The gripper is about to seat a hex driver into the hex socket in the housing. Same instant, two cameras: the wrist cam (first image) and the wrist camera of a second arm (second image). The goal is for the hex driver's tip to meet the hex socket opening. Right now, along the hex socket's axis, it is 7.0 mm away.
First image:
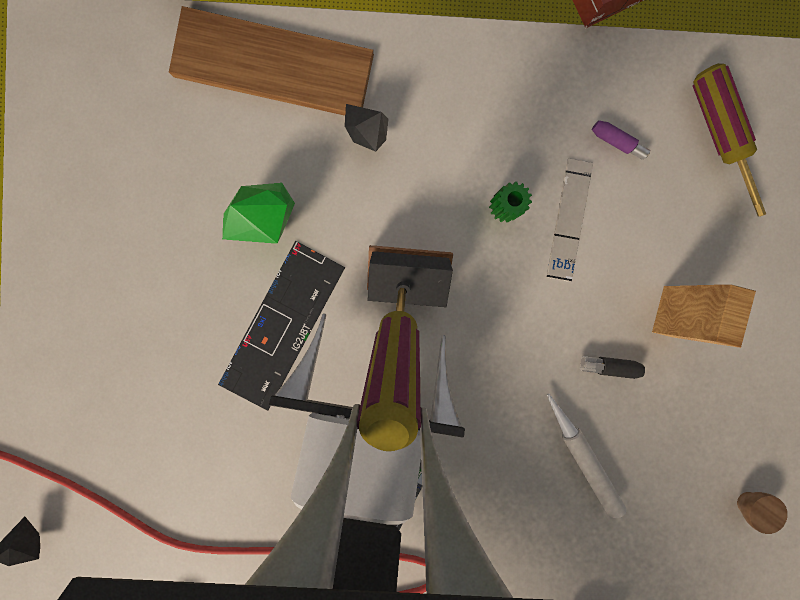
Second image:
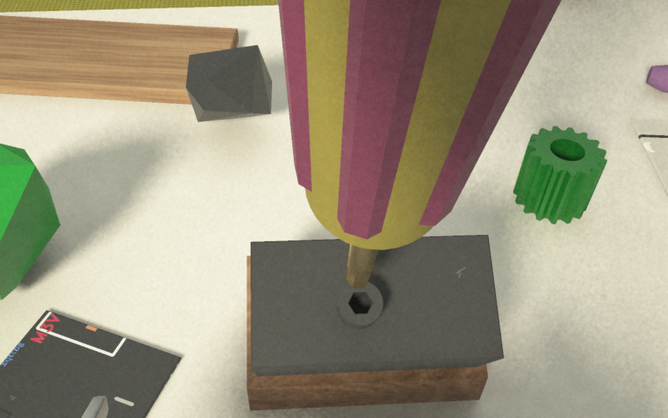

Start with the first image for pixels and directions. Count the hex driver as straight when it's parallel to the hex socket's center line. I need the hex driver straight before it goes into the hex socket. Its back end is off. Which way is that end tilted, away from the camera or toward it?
Toward the camera.
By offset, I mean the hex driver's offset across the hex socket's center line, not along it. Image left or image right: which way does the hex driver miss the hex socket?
Image left
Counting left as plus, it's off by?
1 mm
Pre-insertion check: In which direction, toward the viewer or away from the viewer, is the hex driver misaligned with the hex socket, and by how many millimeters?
Toward the viewer, 4 mm
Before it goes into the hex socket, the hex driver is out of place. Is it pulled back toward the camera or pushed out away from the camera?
Pulled back
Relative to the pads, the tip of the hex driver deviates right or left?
Right
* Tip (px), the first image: x=402, y=290
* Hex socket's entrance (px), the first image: x=403, y=291
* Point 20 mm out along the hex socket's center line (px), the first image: x=402, y=305
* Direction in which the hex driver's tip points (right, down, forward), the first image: [0.04, -0.41, 0.91]
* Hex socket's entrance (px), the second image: x=360, y=302
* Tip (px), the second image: x=357, y=278
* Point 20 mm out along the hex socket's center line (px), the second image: x=370, y=284
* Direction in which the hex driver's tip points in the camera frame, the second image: [-0.02, 0.36, 0.93]
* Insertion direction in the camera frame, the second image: [-0.05, 0.32, 0.95]
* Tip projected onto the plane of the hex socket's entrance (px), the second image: x=355, y=285
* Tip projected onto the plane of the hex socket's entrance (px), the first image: x=402, y=286
